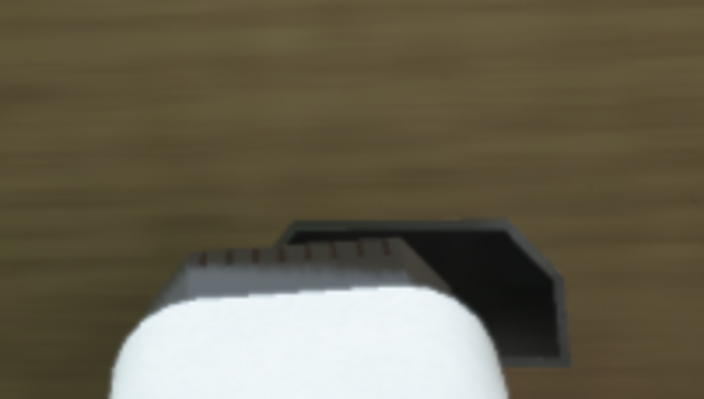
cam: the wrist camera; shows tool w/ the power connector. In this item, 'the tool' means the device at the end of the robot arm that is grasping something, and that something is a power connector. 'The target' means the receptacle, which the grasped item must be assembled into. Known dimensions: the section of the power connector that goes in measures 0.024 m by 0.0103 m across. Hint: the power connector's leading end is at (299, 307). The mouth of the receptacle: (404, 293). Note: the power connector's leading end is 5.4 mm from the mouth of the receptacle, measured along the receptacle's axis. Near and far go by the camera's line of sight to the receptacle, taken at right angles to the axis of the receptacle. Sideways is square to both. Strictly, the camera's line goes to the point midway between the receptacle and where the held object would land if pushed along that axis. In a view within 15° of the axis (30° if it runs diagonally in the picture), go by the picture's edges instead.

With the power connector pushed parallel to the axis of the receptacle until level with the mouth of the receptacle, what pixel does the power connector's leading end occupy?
(310, 283)
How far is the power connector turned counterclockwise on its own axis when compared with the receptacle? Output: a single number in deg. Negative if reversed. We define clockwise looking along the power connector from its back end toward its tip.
0
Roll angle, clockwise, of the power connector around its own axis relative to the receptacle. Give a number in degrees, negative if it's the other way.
0
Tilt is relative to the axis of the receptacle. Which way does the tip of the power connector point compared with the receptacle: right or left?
Left
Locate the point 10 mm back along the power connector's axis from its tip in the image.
(302, 356)
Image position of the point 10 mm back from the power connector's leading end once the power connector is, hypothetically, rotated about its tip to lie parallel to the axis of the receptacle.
(276, 354)
